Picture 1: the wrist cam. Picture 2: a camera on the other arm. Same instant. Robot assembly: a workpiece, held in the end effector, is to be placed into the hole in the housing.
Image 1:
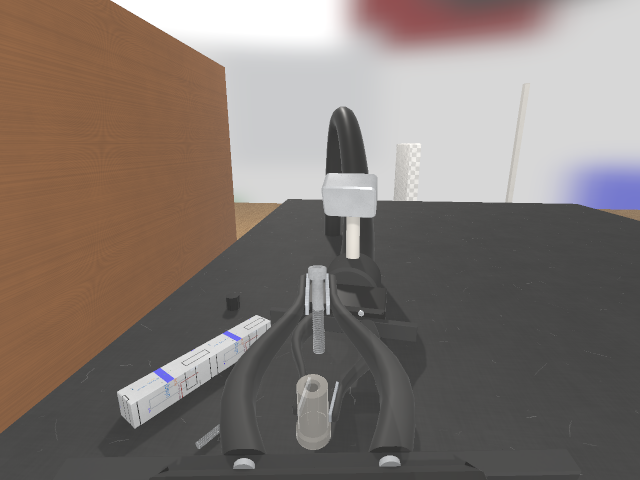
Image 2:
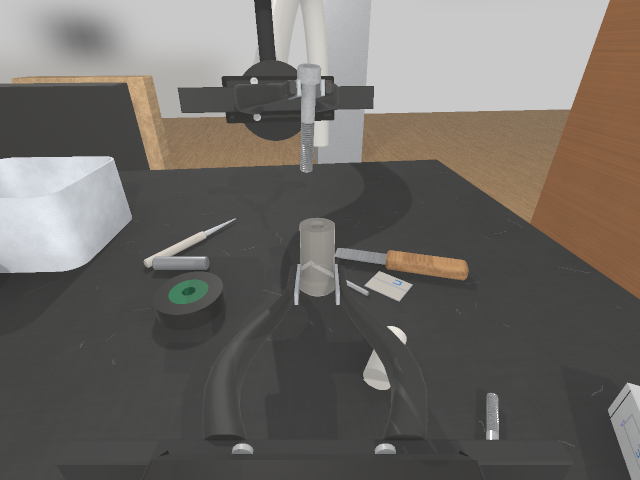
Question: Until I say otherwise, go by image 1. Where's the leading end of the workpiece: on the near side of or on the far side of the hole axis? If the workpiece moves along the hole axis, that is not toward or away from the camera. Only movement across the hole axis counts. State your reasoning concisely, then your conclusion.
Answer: Image 1: tip at (318, 351), hole at (312, 385)
Image 2: tip at (306, 169), hole at (317, 224)
Let g be the gap along the axis, d the offset away from image 1's camera, and s the offset to the right in image 1
s ≈ 4.0 mm
In image 1 it looks 15.8 mm out along the axis: 0.72 g + 0.69 d - 0.01 s = 15.8
In image 2 it looks 25.9 mm out along the axis: 0.91 g - 0.4 d - 0.1 s = 25.9
Solving: g = 26.7 mm, d = -4.9 mm
Answer: near side

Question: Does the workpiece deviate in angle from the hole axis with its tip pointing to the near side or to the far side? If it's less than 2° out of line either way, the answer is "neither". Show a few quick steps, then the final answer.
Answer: If it were straight, the workpiece would be seen about 51° from end-on
It's seen about 64° from end-on
Its rear end leans 64 - 51 = 13° to the far side, so its tip points to the near side
Answer: near side
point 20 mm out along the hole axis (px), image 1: (311, 356)
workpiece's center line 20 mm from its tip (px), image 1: (318, 313)
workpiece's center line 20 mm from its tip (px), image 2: (307, 127)
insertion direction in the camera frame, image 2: [0.00, 0.90, 0.43]
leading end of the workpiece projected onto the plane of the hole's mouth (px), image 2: (307, 221)
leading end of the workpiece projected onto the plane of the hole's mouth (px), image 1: (319, 392)
